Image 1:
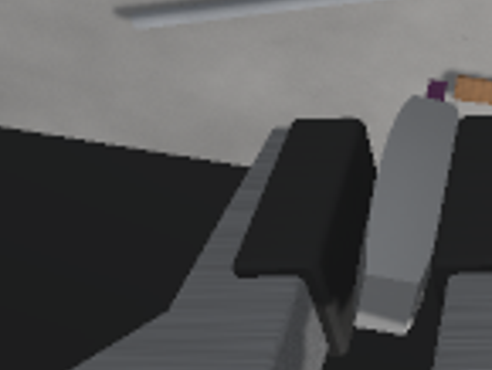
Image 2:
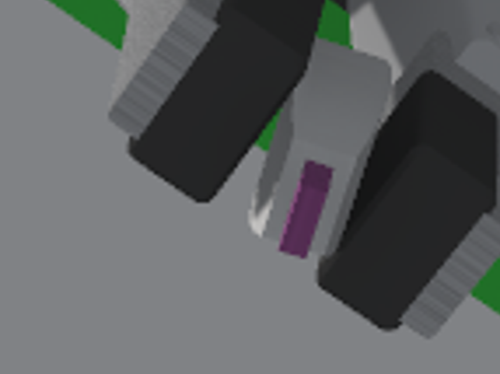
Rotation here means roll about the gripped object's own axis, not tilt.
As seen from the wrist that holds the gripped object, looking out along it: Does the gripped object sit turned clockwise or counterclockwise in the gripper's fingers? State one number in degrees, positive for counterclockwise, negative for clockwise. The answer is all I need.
-18
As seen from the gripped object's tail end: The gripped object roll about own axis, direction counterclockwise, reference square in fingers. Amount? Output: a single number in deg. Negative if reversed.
-18
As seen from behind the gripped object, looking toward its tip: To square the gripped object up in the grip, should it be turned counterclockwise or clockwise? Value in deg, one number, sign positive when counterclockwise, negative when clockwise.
18
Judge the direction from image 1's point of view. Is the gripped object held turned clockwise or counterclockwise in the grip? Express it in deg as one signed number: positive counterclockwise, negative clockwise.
-18
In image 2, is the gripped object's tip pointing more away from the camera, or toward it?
Toward
